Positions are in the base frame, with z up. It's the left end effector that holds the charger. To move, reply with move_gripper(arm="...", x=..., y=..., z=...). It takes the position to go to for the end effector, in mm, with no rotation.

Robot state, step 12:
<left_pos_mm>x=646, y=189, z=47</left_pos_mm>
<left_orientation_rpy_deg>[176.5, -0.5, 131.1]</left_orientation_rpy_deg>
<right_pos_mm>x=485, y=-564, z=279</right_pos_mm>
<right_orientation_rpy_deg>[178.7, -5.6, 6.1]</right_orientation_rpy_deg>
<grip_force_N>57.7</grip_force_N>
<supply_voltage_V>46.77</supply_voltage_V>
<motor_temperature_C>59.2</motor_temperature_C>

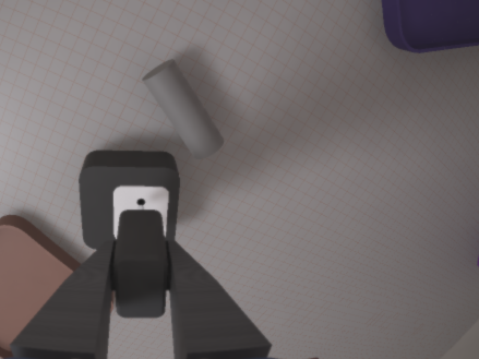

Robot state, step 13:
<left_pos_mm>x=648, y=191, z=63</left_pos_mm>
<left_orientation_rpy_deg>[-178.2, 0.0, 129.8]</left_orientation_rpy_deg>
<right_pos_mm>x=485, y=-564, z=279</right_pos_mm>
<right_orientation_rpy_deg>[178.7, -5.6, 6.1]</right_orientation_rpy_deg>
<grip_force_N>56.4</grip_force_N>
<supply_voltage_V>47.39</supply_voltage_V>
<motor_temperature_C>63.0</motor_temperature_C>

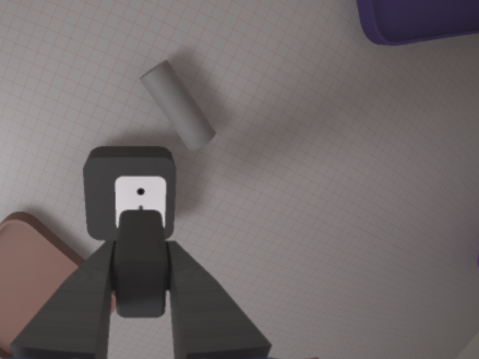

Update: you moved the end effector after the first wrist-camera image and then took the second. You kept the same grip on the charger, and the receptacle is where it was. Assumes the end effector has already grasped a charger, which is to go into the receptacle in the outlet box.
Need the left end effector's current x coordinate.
648 mm
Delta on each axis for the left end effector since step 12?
x=2, y=2, z=16
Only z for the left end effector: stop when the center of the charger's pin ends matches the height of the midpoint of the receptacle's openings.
move_gripper(arm="left", x=648, y=191, z=40)
